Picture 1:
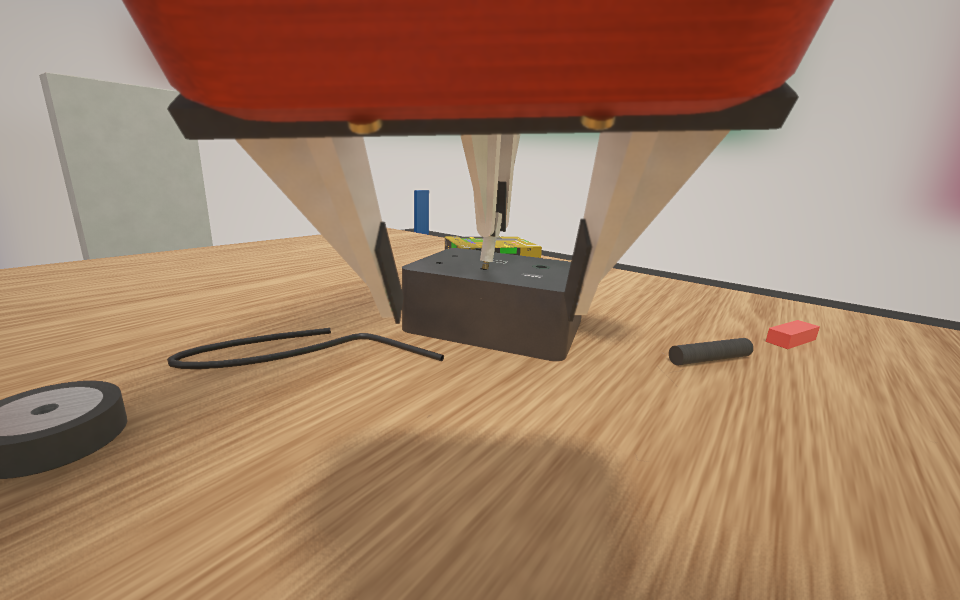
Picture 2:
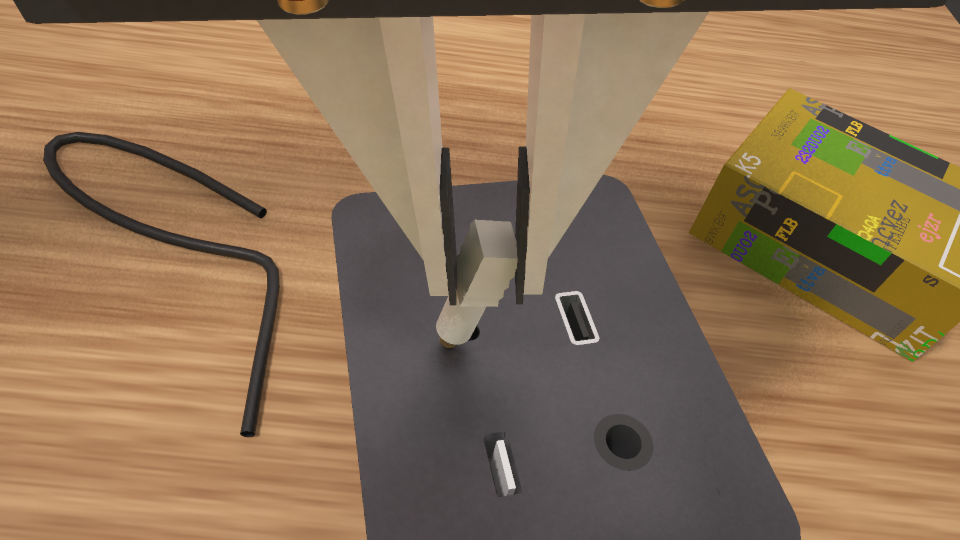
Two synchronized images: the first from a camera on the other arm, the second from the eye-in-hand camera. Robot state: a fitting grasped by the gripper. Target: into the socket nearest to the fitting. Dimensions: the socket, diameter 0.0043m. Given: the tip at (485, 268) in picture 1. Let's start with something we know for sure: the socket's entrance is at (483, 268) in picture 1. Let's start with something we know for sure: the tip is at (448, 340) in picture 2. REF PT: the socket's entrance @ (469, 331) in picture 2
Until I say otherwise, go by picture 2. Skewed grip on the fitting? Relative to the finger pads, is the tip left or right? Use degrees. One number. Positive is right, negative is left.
-18.0
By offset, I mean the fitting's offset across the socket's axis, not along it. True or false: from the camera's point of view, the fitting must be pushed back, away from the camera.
True
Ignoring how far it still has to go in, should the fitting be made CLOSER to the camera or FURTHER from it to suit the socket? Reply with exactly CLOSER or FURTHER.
FURTHER
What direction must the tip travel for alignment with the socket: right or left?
Right
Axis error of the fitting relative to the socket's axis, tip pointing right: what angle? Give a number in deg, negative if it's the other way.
-11.2
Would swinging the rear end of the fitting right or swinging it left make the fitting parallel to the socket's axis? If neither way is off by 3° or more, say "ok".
Left
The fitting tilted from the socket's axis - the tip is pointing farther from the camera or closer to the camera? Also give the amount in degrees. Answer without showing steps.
Closer, 1.5°
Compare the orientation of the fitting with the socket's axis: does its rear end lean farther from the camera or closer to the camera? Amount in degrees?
Farther, 1.5°
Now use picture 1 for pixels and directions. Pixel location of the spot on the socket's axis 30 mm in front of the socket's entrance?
(486, 218)
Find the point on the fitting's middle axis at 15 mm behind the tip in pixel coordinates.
(488, 243)
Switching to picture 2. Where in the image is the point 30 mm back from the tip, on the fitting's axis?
(492, 250)
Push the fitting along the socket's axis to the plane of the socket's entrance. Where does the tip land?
(447, 344)
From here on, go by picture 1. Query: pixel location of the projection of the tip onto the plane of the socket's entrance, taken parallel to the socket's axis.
(485, 271)
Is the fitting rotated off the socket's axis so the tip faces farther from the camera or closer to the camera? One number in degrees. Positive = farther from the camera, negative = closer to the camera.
-9.9
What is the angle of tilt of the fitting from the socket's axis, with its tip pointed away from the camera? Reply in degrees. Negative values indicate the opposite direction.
-9.9
